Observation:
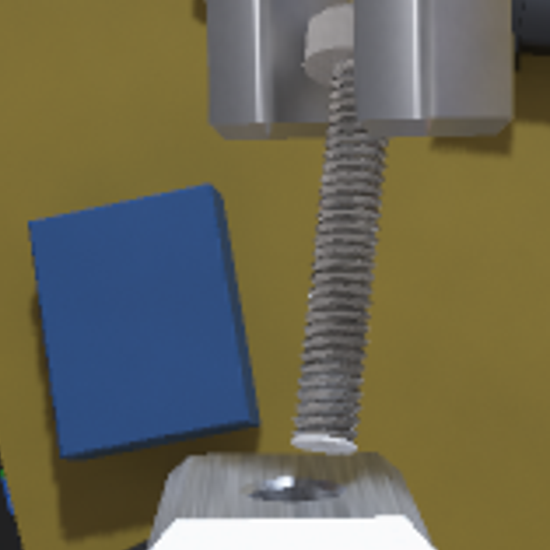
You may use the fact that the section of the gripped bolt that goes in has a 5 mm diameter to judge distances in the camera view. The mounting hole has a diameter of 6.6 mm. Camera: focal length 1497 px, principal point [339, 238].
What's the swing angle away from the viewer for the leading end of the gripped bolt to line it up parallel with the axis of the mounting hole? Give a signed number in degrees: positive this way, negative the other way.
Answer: 19

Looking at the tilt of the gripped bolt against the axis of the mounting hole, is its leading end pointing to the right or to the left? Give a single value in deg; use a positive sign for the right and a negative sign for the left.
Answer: -6

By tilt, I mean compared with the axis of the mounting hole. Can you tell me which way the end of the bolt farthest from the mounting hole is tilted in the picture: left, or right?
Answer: Right
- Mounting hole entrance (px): [293, 489]
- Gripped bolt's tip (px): [324, 448]
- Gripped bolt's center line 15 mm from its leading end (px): [345, 250]
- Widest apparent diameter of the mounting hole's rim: 92 px
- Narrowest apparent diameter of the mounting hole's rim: 20 px
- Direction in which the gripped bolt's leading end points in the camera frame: [-0.10, 0.95, -0.28]
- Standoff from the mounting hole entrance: 2.6 mm
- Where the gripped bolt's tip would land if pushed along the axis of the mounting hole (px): [324, 483]
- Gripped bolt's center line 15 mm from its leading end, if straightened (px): [323, 241]
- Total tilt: 20 degrees
